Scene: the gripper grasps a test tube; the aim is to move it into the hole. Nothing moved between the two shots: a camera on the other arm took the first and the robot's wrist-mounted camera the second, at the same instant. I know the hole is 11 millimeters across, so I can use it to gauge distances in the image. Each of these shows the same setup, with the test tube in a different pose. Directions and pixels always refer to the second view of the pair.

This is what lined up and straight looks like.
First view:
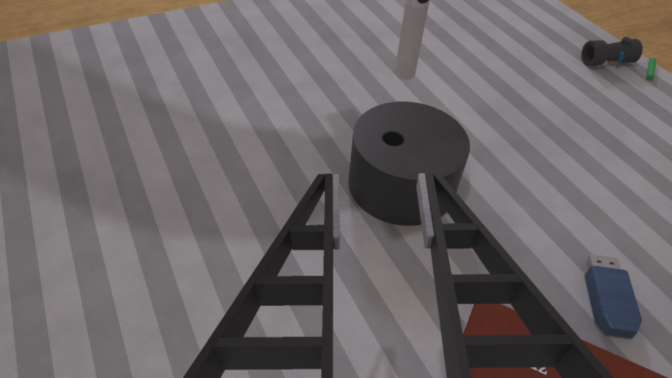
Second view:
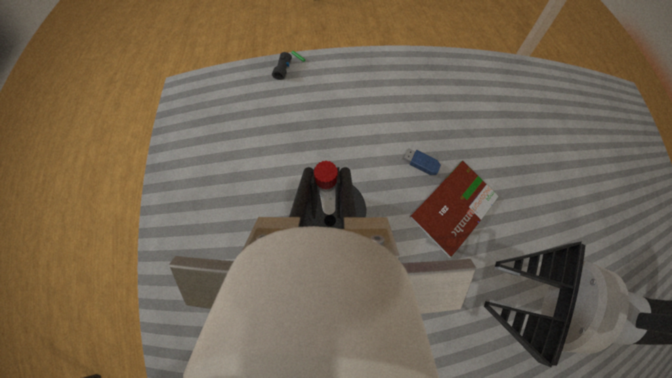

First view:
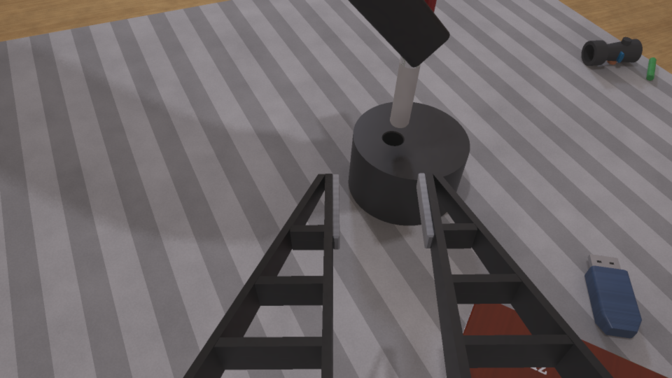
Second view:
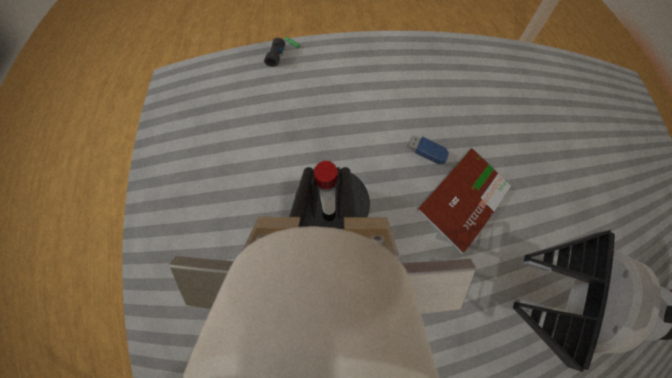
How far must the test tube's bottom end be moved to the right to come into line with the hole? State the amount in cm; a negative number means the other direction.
0.00
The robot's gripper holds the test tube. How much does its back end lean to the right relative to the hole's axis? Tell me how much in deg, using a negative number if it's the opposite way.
0
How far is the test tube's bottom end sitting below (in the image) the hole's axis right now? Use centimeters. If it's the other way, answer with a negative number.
-0.19
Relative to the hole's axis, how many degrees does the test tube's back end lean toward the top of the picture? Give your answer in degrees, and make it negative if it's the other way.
0
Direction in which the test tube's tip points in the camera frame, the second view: [0.00, 0.33, 0.94]

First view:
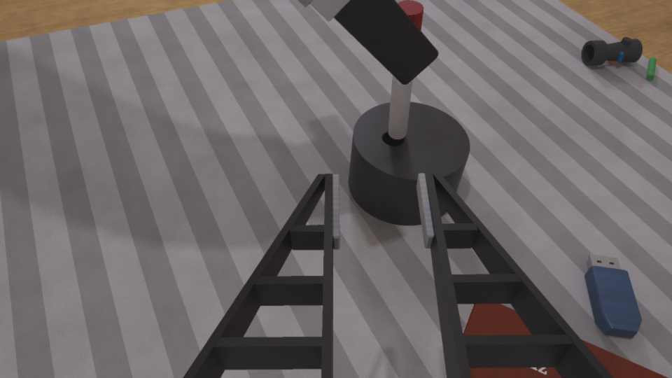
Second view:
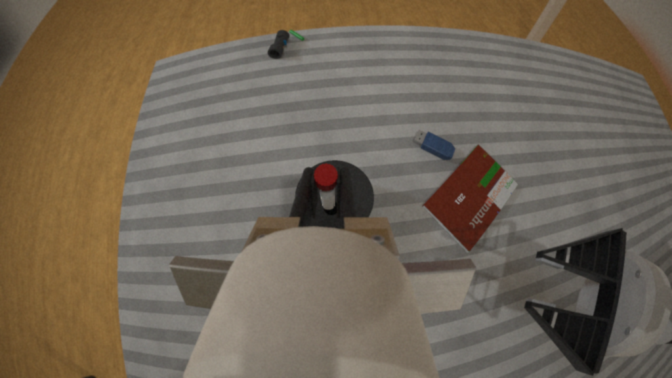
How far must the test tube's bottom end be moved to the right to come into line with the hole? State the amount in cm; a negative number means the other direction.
0.21
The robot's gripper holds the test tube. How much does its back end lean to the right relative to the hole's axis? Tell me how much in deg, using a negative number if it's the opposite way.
0
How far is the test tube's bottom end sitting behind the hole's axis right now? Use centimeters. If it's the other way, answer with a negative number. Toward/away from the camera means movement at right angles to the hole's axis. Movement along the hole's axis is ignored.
0.35
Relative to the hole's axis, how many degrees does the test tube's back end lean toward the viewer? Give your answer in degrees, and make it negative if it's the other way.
5
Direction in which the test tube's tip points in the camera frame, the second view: [-0.01, 0.26, 0.97]

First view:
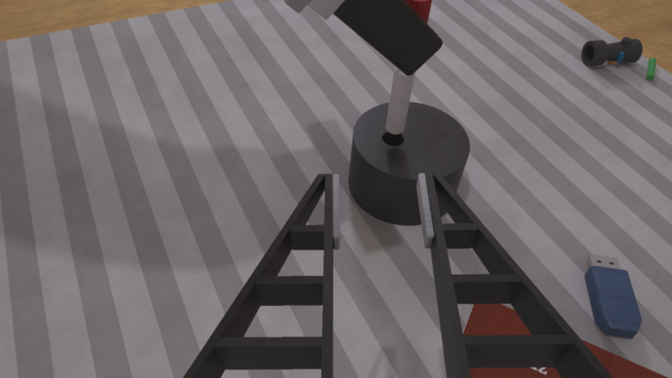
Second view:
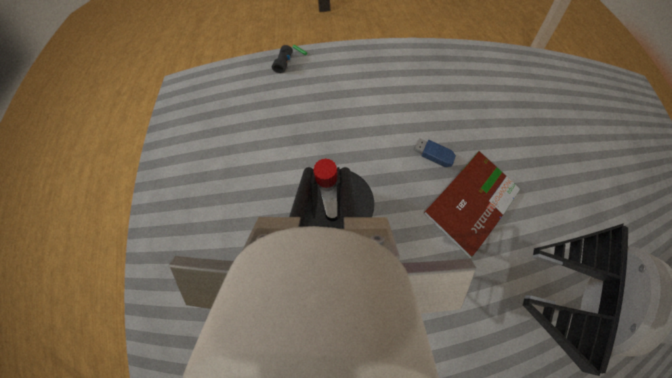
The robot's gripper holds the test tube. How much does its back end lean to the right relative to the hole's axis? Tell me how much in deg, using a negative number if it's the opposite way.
0
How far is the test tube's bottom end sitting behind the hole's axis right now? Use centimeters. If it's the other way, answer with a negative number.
-0.01
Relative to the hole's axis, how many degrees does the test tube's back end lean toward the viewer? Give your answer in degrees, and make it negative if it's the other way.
0
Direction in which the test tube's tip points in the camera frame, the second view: [0.04, 0.39, 0.92]

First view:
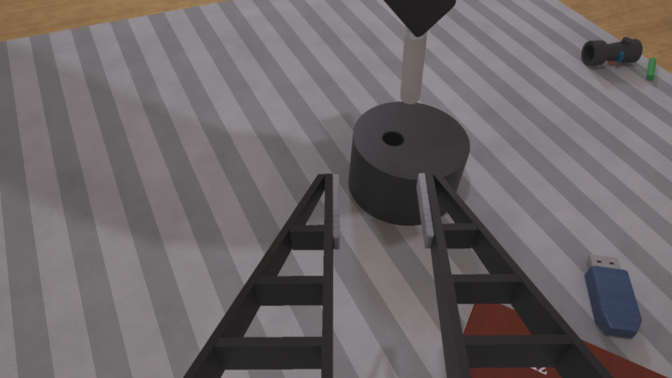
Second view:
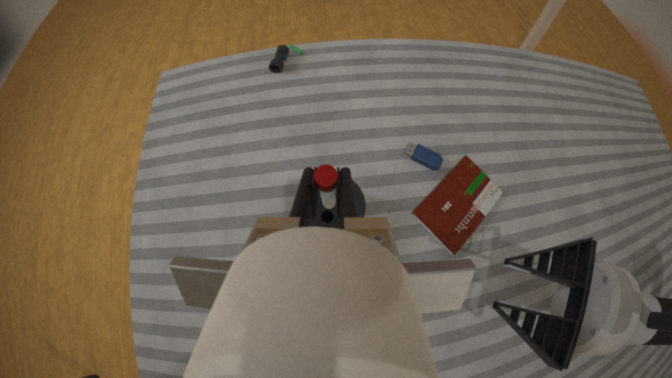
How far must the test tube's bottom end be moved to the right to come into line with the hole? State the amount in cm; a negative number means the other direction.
-0.20
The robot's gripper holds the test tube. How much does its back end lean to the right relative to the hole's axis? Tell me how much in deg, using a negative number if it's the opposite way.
0
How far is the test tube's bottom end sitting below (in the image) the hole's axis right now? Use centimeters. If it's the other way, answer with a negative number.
-0.42
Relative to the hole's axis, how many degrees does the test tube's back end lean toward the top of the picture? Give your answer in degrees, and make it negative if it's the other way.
-5
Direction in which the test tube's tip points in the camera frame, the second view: [0.00, 0.24, 0.97]

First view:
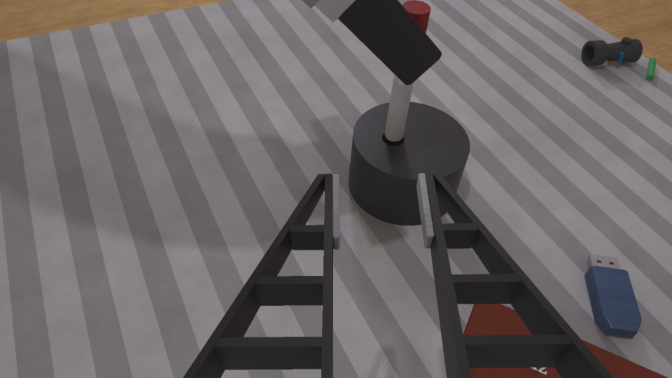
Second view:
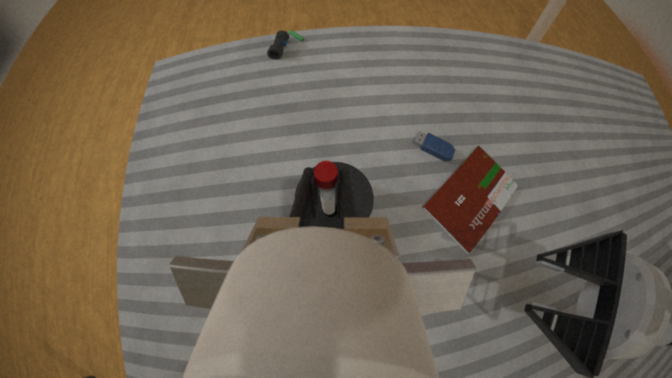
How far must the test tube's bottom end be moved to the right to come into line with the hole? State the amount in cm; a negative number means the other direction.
0.15
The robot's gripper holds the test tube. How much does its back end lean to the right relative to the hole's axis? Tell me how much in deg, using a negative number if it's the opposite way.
0
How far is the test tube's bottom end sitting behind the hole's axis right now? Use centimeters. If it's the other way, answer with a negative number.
0.11
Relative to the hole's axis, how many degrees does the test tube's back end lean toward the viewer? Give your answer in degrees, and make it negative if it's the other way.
0
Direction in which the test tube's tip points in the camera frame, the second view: [0.00, 0.33, 0.94]
